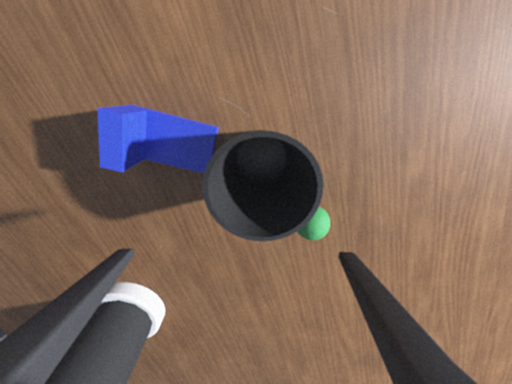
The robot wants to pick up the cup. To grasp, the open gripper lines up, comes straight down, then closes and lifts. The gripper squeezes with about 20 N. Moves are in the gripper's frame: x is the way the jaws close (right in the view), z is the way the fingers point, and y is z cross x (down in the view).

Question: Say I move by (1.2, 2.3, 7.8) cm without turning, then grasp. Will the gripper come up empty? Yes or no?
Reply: Yes

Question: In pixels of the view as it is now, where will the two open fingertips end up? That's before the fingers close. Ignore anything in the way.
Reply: (203, 211) and (317, 213)

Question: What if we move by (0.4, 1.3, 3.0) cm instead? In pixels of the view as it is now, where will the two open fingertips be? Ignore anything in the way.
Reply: (171, 236) and (325, 238)

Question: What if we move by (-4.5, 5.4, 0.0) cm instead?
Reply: (76, 327) and (241, 330)
